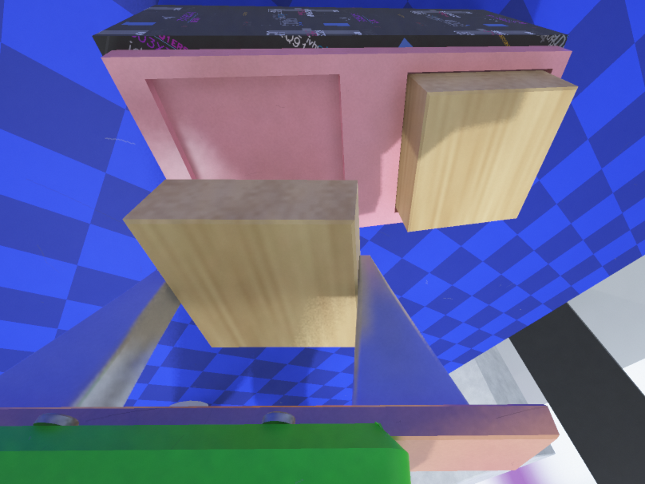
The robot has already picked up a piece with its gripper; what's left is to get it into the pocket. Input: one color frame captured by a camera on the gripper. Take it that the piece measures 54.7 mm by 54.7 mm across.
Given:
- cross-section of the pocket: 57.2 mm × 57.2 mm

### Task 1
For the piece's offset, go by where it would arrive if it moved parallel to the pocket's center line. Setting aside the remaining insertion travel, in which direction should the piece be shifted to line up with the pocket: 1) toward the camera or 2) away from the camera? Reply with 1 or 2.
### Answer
1
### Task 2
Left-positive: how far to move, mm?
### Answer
4.2 mm
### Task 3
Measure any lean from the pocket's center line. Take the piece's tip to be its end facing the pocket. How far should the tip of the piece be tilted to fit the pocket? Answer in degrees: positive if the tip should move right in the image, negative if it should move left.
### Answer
-13°
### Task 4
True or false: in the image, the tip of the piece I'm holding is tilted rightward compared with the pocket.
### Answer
True
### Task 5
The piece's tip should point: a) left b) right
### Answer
a
